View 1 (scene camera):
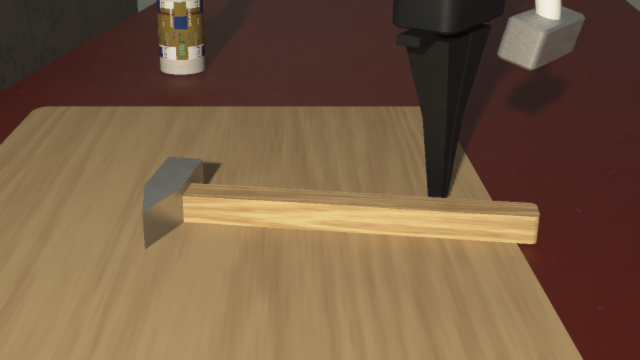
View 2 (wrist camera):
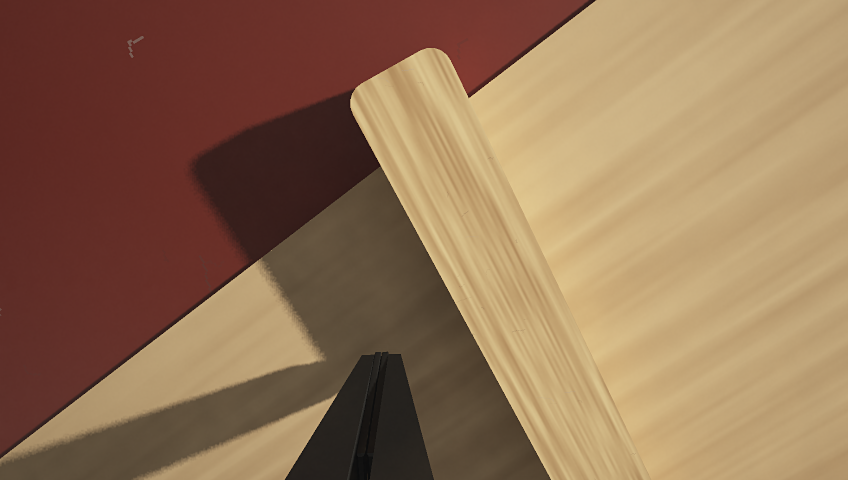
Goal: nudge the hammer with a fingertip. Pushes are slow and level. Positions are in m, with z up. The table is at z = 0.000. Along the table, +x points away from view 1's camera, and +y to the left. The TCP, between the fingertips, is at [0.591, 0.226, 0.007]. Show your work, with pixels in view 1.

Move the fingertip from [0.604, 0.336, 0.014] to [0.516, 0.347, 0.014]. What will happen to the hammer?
Center of mass: [195, 197]
Path: [268, 178] to [240, 236]
Looking along the push, its line passes 0.041 m left of the center of mass.
Pushing on the left turns it clockwise.
Answer: It slides, and turns clockwise by about 55° (seen from above).
